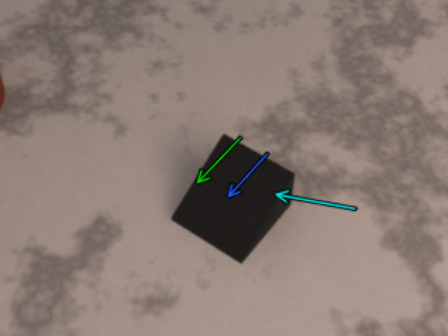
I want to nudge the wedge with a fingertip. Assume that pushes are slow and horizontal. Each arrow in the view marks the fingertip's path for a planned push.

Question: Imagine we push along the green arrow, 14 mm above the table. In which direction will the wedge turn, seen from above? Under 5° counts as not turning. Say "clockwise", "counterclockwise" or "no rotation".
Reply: counterclockwise
